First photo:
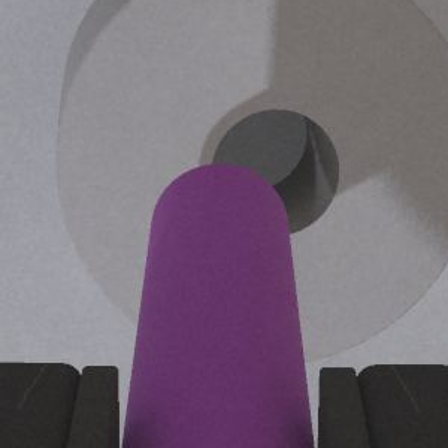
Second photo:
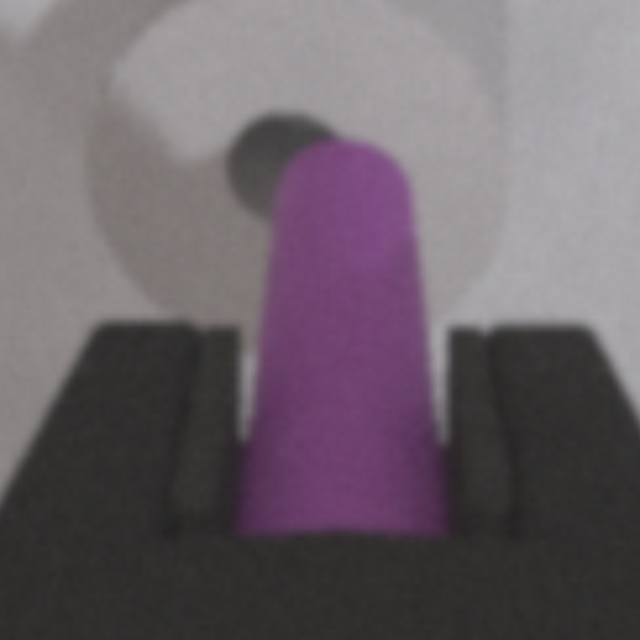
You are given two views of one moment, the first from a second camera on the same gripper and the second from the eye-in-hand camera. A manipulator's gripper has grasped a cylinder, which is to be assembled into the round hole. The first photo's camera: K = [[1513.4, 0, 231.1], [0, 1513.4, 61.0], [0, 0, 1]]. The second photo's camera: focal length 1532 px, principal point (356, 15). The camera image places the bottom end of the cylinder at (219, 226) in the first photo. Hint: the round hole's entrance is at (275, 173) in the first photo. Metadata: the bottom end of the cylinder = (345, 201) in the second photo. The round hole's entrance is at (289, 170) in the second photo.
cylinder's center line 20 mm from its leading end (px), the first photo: (219, 311)
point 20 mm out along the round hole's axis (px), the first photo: (303, 216)
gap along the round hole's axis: 11 mm
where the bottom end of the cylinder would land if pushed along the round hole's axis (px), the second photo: (355, 148)
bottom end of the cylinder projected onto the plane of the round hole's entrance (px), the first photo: (210, 201)

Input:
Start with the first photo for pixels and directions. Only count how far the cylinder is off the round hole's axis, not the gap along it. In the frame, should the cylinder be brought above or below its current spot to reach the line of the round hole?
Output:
Above

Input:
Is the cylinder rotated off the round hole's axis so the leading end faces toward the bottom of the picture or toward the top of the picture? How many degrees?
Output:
up, 7°

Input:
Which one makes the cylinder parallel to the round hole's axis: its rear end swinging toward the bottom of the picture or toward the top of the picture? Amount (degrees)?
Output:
up, 7°
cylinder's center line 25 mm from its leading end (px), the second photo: (344, 316)

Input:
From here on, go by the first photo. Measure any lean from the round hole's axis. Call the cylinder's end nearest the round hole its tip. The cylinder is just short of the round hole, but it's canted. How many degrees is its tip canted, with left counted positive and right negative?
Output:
-5°

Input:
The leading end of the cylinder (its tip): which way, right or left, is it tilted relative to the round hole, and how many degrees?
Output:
Right, 5°
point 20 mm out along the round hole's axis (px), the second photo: (261, 272)

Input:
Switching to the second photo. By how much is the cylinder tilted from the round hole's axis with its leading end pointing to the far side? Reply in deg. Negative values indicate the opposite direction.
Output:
8

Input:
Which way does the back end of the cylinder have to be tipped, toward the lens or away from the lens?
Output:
Away from the lens
